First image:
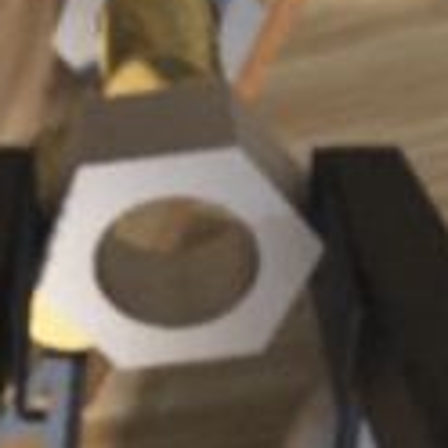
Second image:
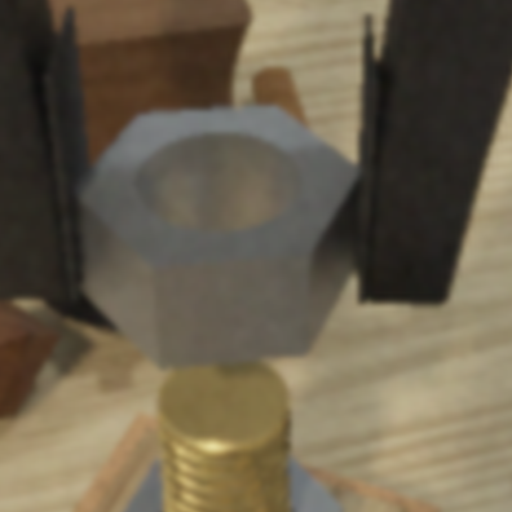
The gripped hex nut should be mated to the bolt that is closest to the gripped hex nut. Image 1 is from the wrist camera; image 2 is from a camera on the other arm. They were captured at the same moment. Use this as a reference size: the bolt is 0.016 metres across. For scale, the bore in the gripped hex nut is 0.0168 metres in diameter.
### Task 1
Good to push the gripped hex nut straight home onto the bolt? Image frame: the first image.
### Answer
Yes. It's lined up and straight, so guide it straight on.

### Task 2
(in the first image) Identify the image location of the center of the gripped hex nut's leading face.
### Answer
[170, 189]

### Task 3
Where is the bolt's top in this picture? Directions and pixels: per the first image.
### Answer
[163, 109]

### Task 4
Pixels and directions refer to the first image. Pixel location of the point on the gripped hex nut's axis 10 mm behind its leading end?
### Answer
[174, 244]

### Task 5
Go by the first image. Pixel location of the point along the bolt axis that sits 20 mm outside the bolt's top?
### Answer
[170, 201]

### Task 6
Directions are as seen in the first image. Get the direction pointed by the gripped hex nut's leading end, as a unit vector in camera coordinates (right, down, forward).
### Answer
[0.00, -0.58, 0.81]

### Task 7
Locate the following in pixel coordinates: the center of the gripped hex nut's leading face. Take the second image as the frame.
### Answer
[221, 280]

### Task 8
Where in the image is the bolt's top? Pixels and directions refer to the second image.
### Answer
[223, 396]

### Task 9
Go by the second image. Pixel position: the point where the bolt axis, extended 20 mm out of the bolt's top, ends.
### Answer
[219, 264]

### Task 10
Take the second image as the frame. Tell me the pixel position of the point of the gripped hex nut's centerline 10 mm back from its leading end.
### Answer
[219, 207]

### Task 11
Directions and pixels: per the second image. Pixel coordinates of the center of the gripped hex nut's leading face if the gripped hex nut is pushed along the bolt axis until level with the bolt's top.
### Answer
[225, 396]

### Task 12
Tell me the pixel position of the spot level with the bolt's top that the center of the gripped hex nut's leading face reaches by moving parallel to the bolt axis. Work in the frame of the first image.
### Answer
[165, 108]

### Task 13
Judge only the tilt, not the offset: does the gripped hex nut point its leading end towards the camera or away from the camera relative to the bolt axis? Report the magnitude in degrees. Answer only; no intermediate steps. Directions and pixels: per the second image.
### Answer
0.0 degrees
